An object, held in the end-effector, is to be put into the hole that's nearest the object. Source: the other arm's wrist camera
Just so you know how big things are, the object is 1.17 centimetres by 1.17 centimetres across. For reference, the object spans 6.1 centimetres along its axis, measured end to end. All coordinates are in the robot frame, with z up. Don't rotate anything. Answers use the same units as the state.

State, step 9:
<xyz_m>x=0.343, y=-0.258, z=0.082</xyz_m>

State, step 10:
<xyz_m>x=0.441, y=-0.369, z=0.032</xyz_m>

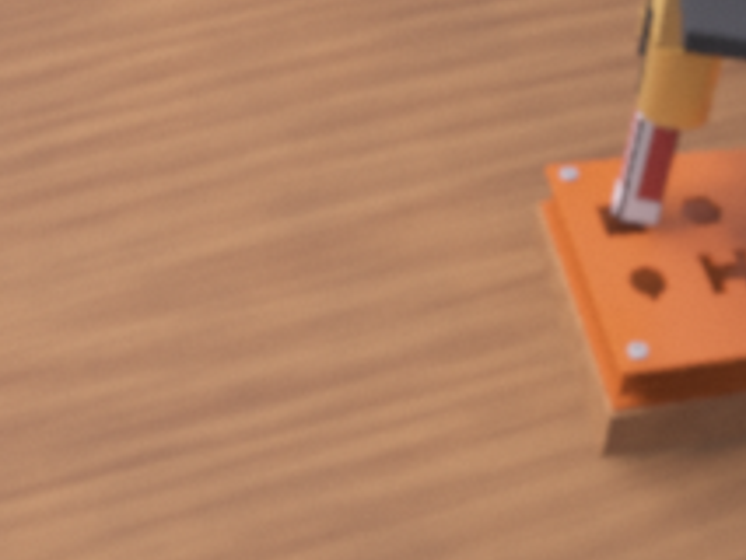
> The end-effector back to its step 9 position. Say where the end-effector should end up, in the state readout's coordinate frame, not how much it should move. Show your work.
Now at x=0.441, y=-0.369, z=0.032
Move by x=-0.098, y=0.111, z=0.050
x: 0.441 - 0.098 = 0.343
y: -0.369 + 0.111 = -0.258
z: 0.032 + 0.050 = 0.082
Answer: x=0.343, y=-0.258, z=0.082
